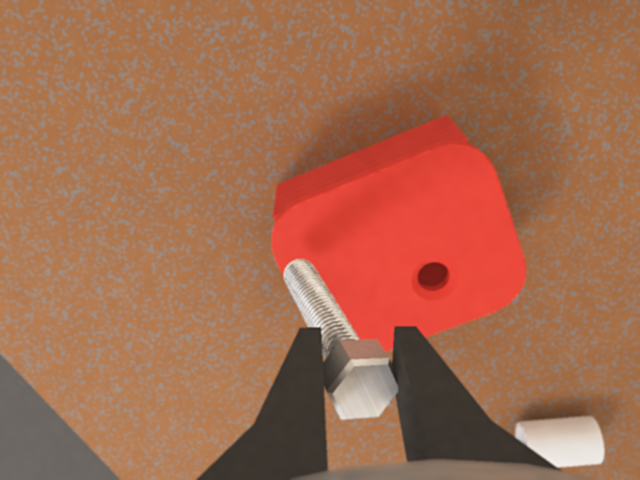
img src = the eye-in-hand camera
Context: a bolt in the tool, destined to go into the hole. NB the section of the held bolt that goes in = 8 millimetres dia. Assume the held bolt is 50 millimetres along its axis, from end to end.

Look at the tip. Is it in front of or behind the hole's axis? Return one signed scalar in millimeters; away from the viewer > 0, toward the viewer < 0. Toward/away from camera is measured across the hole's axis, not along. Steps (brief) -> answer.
Tip at (298, 272), hole at (434, 279)
Gap along the axis ≈ 7.7 mm
Pushed straight in, it lands at (299, 259)
Its miss has a component of 45.6 px toward the viewer
Scale that way ≈ 3.5 px/mm
Offset = 45.6 / 3.5 = 13.0 mm
Answer: -13.0
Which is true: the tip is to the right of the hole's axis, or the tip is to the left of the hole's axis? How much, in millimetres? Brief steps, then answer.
Tip at (298, 272), hole at (434, 279)
Gap along the axis ≈ 7.7 mm
Pushed straight in, it lands at (299, 259)
Its miss has a component of 129.1 px to the left
Scale that way ≈ 3.9 px/mm
Offset = 129.1 / 3.9 = 33.1 mm
Answer: left, 33.1 mm
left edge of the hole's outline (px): (418, 282)
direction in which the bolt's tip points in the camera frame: [-0.27, -0.37, 0.89]
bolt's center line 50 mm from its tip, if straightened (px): (296, 399)
